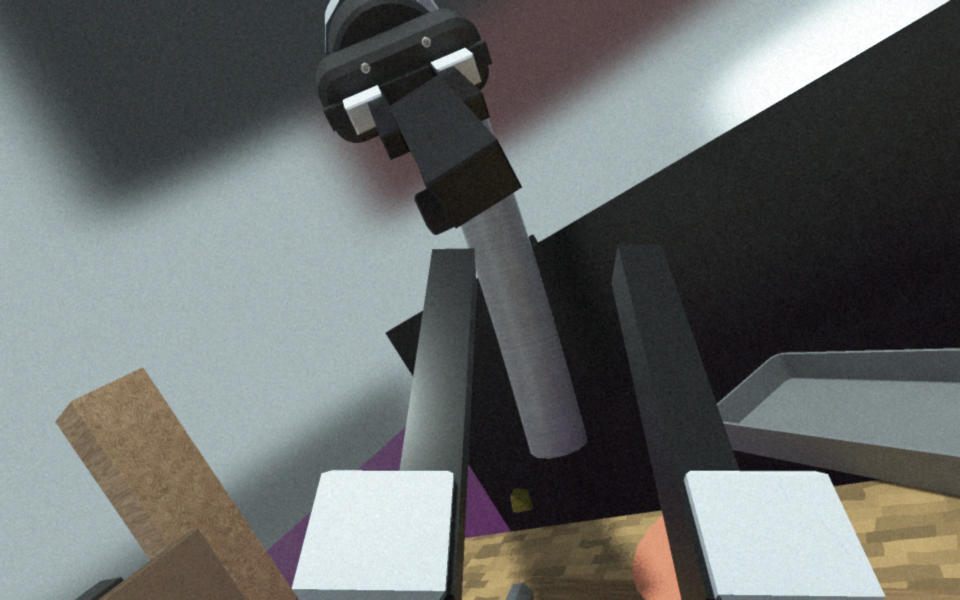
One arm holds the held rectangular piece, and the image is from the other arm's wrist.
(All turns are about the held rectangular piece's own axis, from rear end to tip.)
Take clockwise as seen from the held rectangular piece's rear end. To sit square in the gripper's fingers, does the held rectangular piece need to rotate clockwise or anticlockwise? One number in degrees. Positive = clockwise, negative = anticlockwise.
-10
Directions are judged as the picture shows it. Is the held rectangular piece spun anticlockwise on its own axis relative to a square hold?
Yes
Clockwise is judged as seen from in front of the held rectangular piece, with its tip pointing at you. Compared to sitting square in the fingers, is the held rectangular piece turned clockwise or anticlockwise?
Anticlockwise
